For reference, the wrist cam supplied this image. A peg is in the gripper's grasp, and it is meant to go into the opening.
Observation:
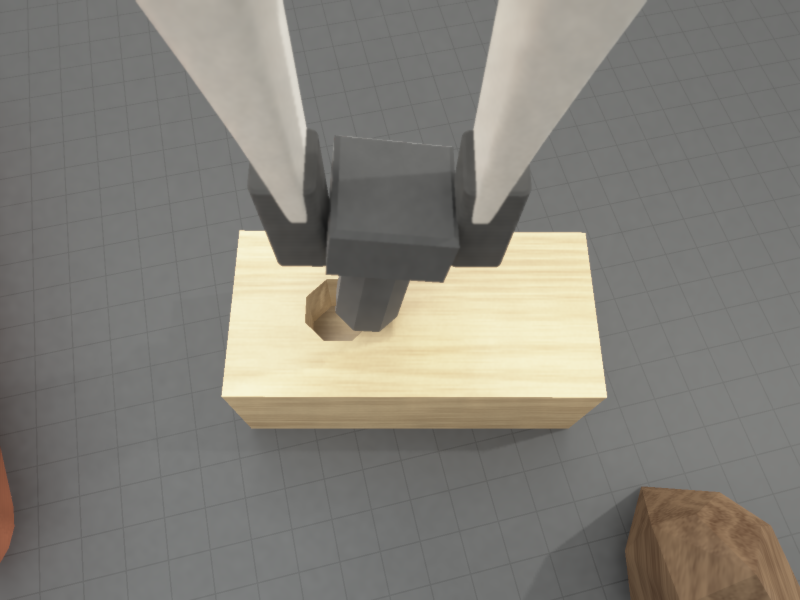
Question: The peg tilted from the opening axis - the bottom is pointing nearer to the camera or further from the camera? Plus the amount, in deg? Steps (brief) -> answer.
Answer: If it were straight, the peg would be seen about 23° from end-on
It's seen about 27° from end-on
Its tail end leans 27 - 23 = 4° further from the camera, so its bottom points nearer to the camera
Final answer: nearer, 4°

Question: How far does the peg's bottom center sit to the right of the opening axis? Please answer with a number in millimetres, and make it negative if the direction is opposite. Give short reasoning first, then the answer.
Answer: Bottom at (366, 304), opening at (338, 309)
Gap along the axis ≈ 2.1 mm
Pushed straight in, it lands at (366, 308)
Its miss has a component of 27.6 px to the right
Scale that way ≈ 4.48 px/mm
Offset = 27.6 / 4.48 = 6.2 mm
Final answer: +6.2

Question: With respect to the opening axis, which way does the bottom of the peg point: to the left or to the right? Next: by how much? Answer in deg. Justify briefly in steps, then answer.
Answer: Bottom at (366, 304)
30 mm back along its center line: (384, 230)
If it were straight, that would be at (361, 239)
The difference has a component of 25.0 px to the right
At about 5.58 px/mm, that's 25.0 / 5.58 = 4.5 mm
Its tail end leans asin(4.5 / 30) = 9° that way, so its bottom points to the left
Final answer: left, 9°
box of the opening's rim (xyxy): [305, 279, 372, 341]
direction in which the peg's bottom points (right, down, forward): [-0.16, 0.45, 0.88]
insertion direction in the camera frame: [-0.02, 0.39, 0.92]
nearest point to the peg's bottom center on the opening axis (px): (338, 305)
